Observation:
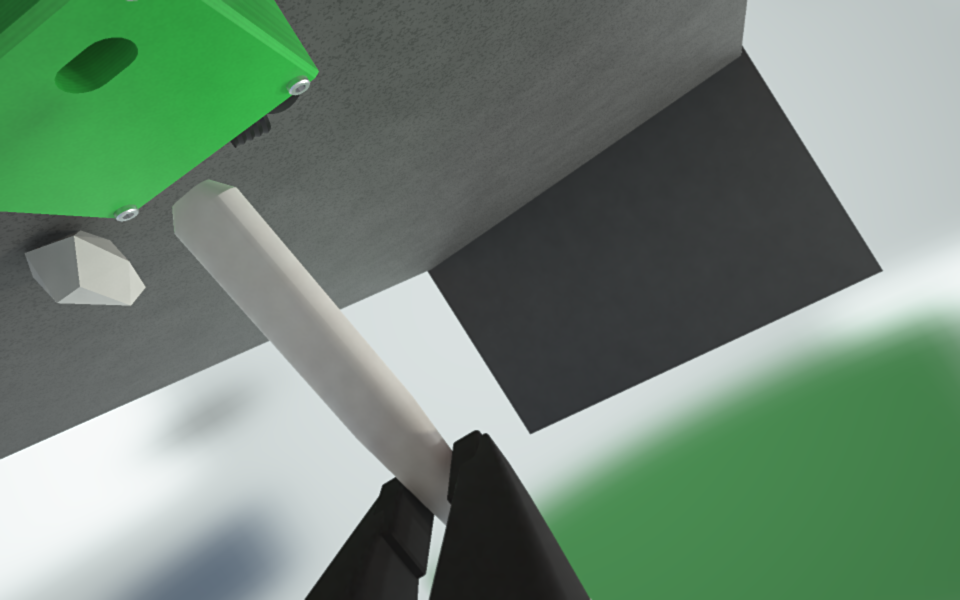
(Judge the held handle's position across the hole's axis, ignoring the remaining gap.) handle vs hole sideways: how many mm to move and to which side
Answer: 2 mm, left

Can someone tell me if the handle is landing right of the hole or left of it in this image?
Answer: It's landing right of it.

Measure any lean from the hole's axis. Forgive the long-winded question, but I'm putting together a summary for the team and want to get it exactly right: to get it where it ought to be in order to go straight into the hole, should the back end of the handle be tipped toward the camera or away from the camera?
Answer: Toward

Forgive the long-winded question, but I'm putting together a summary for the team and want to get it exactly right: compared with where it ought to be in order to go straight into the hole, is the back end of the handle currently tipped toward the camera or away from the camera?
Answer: Away

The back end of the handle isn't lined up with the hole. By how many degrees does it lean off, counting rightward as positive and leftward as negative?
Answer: +8.8°

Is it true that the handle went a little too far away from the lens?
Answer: Yes

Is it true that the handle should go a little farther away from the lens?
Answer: No
